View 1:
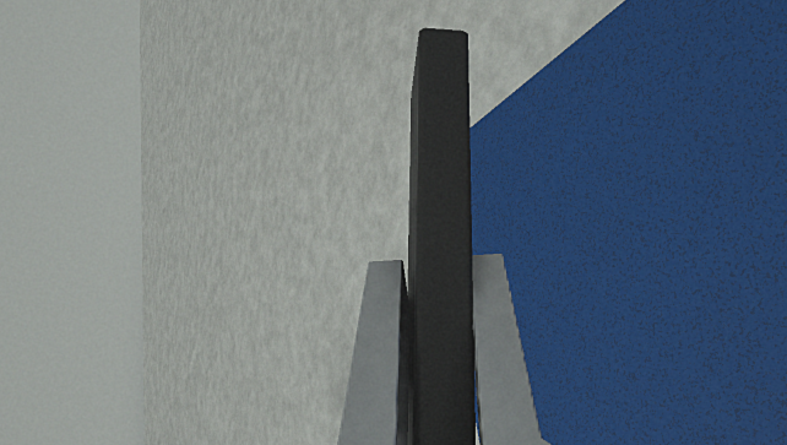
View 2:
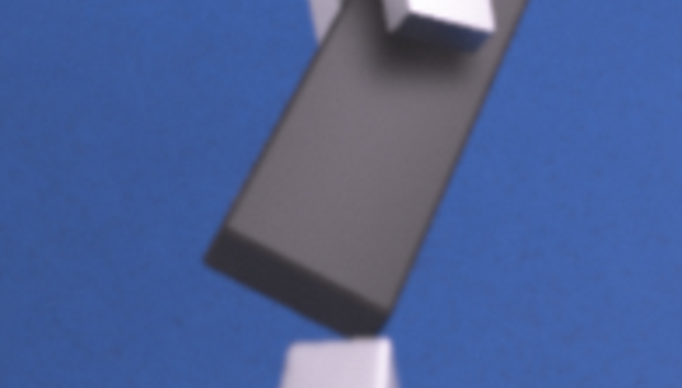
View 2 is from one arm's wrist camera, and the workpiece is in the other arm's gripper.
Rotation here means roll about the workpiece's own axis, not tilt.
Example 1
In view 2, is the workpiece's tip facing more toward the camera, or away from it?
Toward

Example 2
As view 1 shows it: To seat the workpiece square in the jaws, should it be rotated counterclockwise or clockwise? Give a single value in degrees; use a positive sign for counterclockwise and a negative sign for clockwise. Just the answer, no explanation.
+8.8
